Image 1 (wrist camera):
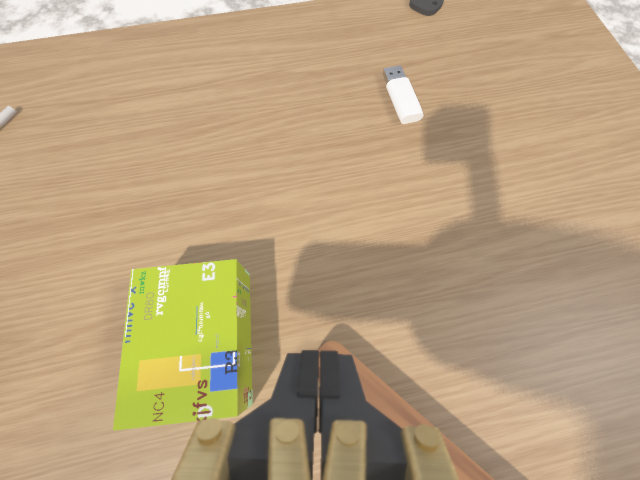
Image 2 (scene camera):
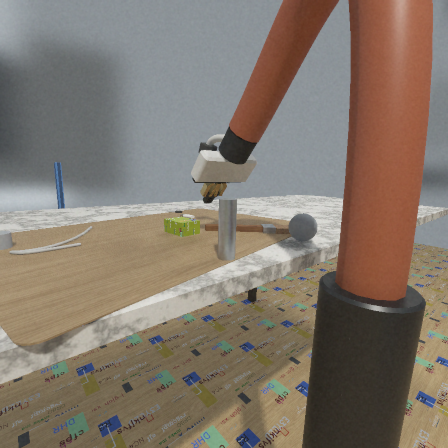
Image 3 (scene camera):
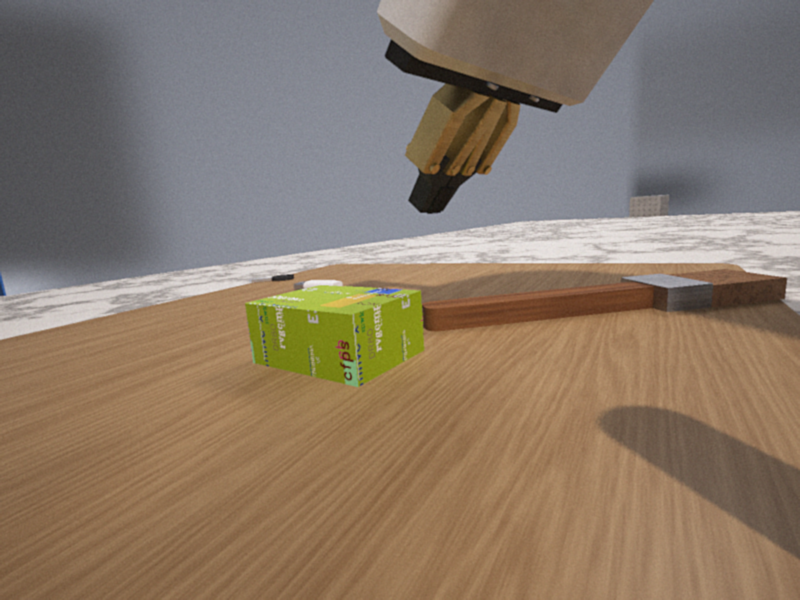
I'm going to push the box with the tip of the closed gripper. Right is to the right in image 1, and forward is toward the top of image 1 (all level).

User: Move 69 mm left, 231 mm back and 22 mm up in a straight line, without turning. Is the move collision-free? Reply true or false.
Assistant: true
